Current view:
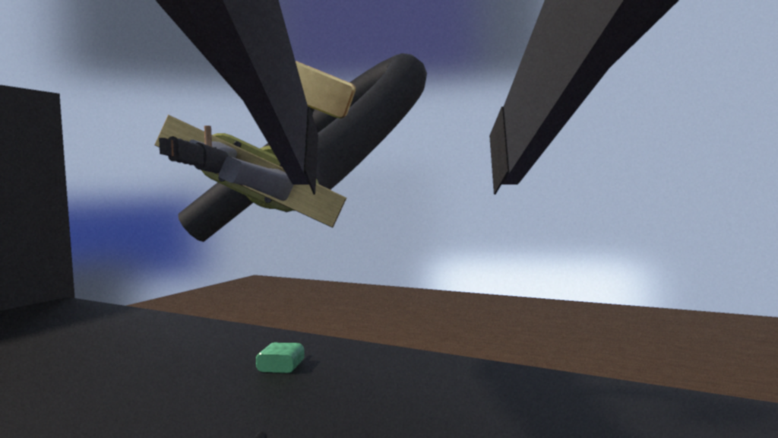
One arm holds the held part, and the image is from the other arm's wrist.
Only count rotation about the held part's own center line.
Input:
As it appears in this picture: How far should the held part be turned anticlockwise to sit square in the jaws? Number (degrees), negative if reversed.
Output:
-27
